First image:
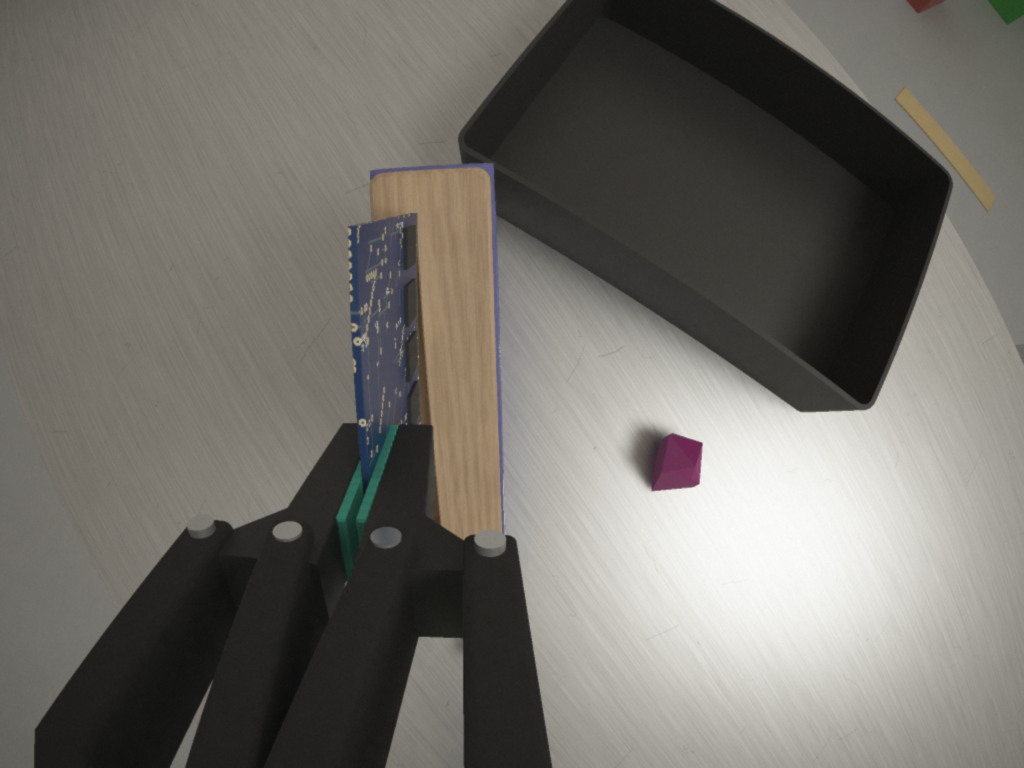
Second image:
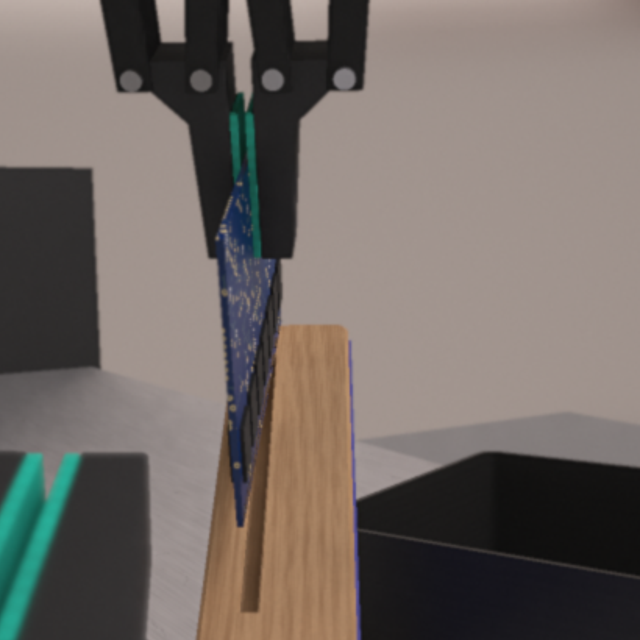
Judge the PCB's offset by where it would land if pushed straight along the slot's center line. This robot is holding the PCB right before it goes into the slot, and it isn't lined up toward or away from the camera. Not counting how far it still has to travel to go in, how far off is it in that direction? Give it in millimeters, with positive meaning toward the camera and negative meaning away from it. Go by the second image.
-8.6 mm
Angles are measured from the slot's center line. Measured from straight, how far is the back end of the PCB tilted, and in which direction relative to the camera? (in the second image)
5°, away from the camera
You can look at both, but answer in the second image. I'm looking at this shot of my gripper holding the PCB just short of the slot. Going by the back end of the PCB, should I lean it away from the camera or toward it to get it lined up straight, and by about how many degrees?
Toward the camera, 5°
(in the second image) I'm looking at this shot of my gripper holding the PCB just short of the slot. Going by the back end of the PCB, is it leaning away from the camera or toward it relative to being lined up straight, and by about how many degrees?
Away from the camera, 5°
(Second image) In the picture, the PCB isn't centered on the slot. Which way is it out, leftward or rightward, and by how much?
Rightward, 1.5 mm
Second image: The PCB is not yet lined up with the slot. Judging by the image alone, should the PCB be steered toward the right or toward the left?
Toward the left
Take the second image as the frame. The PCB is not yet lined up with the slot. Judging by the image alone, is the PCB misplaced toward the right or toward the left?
Toward the right
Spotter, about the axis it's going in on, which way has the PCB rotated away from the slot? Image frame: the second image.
Clockwise
